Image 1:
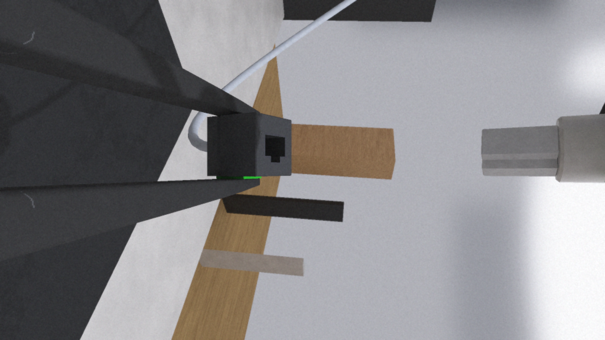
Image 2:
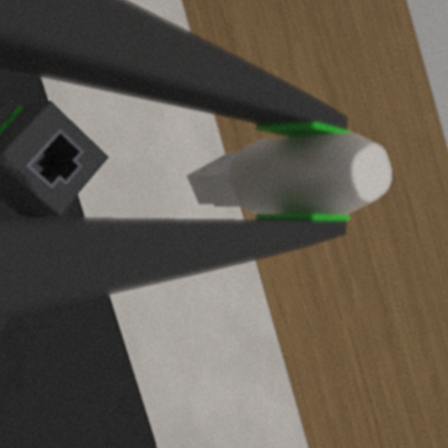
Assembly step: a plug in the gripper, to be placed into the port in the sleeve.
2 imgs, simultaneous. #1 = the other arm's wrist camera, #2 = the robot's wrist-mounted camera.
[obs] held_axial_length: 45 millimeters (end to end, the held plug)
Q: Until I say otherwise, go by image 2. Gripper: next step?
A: Roll the plug 22° counterclockwise, as seen from its back end. Shift the plug 7 mm toward the top of the picture and 1 mm to the far side. Then push it straight in.
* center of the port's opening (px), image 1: (275, 146)
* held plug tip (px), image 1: (483, 151)
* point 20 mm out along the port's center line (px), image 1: (325, 144)
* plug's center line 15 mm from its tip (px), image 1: (556, 150)
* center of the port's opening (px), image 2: (55, 158)
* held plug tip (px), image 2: (212, 178)
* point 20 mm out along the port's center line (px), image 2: (96, 155)
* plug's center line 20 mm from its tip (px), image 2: (276, 176)
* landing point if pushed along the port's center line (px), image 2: (54, 183)
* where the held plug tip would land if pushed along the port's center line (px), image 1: (266, 156)
